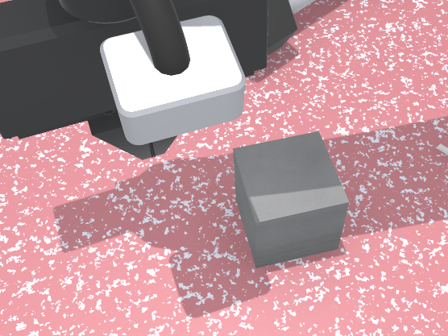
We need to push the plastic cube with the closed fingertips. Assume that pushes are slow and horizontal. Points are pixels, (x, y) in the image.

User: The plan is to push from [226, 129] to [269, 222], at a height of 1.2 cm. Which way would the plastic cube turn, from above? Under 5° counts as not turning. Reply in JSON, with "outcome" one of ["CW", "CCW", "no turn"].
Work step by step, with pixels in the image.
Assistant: In the image, it goes mostly down.
The center of mass is at [287, 200]. Projected to the push's height, it's at [286, 213].
The push's line passes left of the center of mass.
Pushing down, left of the center of mass, turns it counterclockwise.
Answer: {"outcome": "CCW"}
